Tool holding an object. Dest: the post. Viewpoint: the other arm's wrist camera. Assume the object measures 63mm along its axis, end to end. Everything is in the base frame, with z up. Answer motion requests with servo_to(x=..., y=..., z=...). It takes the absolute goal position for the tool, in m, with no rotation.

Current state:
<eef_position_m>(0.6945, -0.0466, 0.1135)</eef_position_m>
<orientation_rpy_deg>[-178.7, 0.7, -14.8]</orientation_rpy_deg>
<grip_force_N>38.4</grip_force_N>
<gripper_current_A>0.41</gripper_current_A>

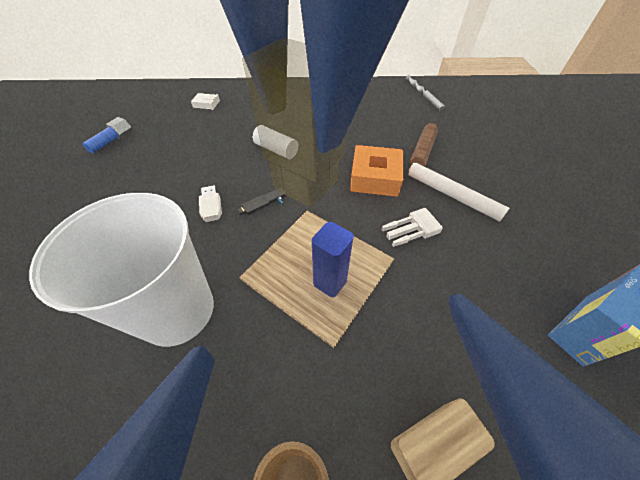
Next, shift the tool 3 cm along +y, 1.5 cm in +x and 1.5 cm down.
servo_to(x=0.7095, y=-0.0166, z=0.0985)
